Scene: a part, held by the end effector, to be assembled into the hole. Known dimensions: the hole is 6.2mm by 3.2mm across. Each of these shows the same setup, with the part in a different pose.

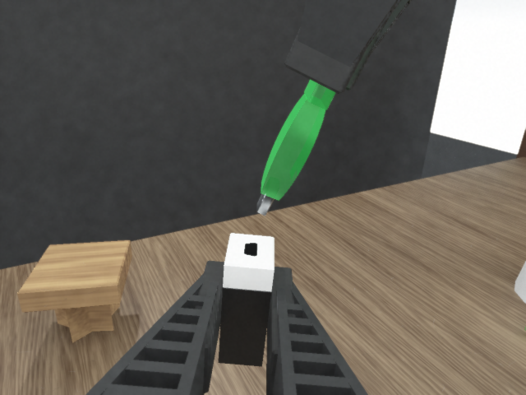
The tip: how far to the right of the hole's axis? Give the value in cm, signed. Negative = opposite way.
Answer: 0.15

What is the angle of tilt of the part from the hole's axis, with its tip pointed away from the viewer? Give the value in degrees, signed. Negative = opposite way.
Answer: 2
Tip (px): (261, 209)
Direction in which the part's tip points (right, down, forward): [-0.40, 0.82, 0.40]

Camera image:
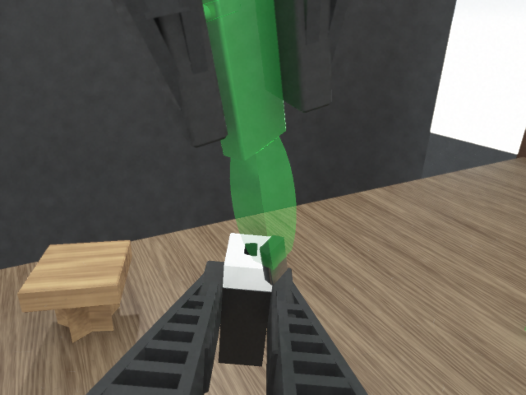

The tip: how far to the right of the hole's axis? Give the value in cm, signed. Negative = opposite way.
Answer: 0.60

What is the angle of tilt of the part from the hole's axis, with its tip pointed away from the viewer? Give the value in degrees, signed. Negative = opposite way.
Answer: 12
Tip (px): (275, 274)
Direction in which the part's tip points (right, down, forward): [0.12, 0.81, 0.58]

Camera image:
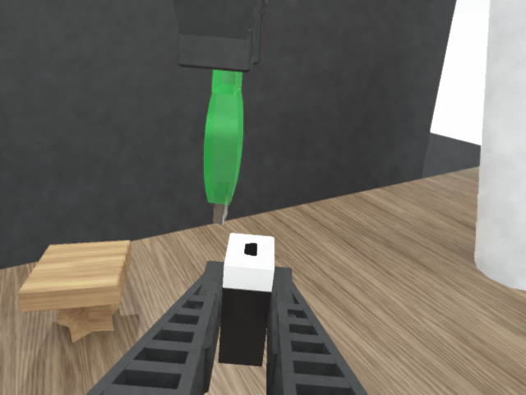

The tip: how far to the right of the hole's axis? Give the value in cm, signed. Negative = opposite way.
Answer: -0.78

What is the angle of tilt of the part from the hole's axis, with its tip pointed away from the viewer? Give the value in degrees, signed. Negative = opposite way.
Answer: 1
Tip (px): (220, 218)
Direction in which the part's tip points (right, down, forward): [-0.10, 0.90, 0.42]

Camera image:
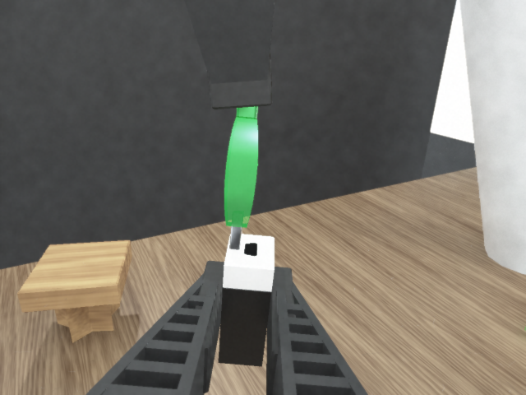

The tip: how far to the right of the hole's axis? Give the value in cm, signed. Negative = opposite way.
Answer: -0.38

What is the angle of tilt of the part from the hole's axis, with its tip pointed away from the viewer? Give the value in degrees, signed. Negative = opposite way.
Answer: -19
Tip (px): (235, 247)
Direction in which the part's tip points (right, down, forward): [-0.10, 0.99, 0.08]

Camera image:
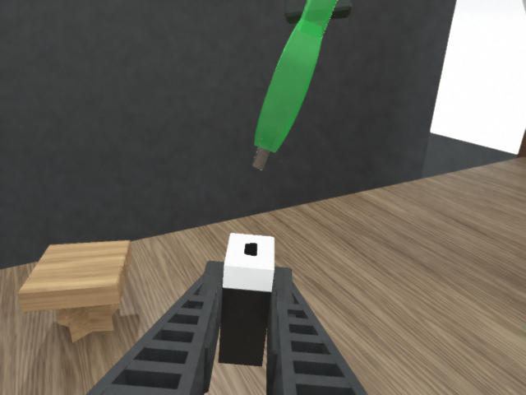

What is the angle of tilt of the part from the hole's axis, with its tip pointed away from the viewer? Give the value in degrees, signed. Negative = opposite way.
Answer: 12
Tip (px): (258, 162)
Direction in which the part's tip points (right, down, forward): [-0.32, 0.76, 0.57]

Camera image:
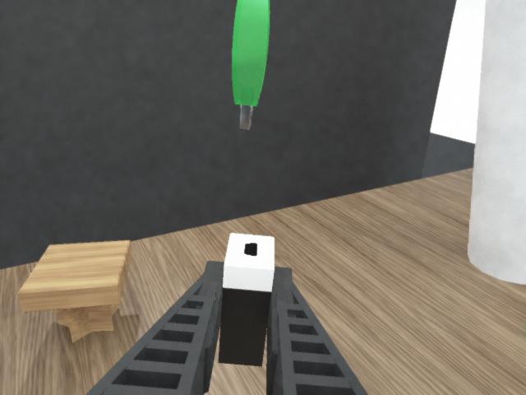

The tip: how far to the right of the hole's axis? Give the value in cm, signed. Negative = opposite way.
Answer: -0.38

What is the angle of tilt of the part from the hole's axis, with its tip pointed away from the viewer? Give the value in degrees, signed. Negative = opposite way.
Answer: 0
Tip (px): (245, 126)
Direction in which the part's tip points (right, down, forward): [-0.09, 0.91, 0.40]
